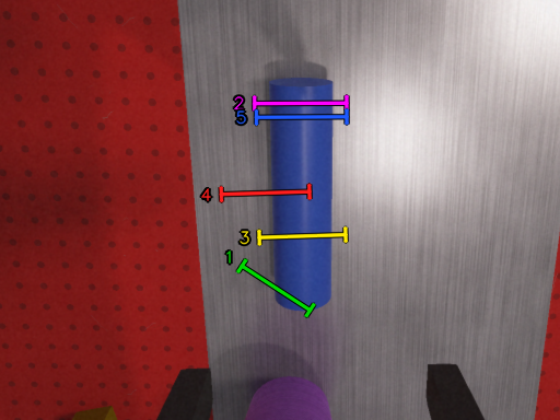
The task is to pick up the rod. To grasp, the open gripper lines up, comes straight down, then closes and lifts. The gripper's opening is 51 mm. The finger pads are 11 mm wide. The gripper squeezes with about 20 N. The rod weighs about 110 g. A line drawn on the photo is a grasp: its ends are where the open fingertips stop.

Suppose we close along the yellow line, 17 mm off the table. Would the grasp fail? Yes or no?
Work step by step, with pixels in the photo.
Open fingertips: (259, 237) and (345, 234)
Way in: clear.
The fingers overlap it by 18 mm from their tips.
Width at the pads: 34 mm
Once gripped, the pads press on it head-on.
Weight: about 110 g
Center of mass: (302, 195), 26 mm horizontally from the middle of where it's gripped
The pads can hold that.
Answer: No
